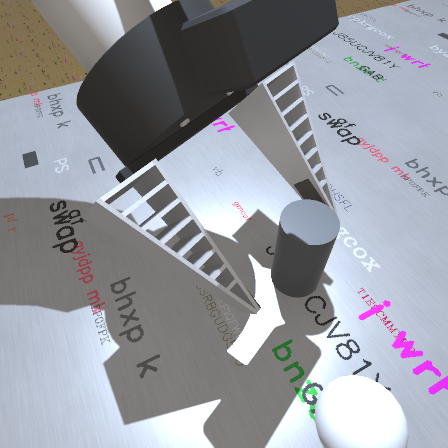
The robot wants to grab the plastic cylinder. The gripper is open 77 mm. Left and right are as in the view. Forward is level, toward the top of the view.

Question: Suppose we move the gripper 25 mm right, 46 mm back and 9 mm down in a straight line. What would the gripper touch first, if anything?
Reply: The plastic cylinder
